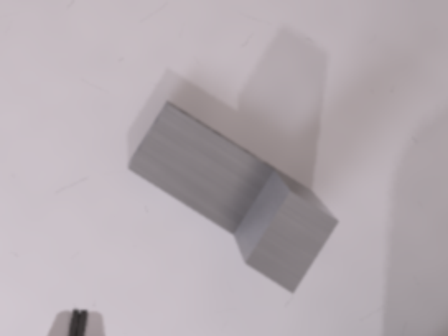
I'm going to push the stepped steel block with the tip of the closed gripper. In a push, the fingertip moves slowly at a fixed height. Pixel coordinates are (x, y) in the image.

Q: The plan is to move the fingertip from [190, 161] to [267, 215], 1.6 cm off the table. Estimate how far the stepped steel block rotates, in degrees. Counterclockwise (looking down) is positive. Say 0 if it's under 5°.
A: 0
